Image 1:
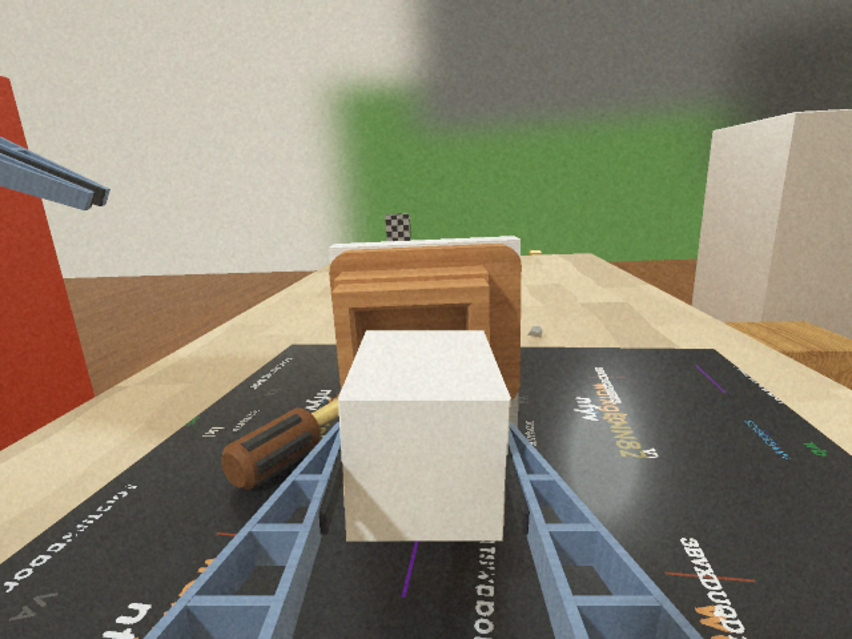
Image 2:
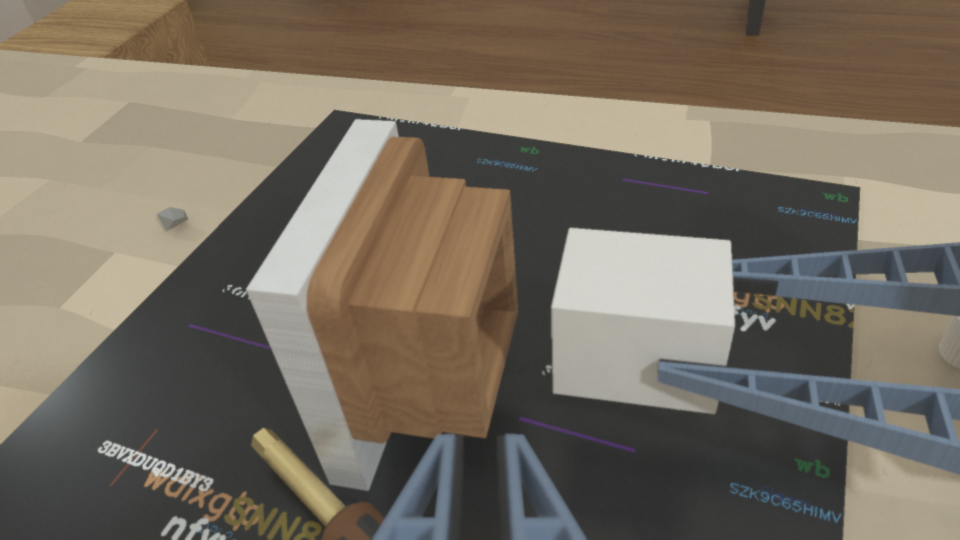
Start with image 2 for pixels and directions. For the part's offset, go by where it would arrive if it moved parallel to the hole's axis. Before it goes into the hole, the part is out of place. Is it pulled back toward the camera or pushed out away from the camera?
Pushed out
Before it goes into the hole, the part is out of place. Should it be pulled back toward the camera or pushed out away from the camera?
Pulled back
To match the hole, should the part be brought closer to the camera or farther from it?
Closer
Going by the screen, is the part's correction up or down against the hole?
The correction is down on the screen.
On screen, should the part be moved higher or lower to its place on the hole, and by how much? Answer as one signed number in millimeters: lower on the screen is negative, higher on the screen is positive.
-4 mm
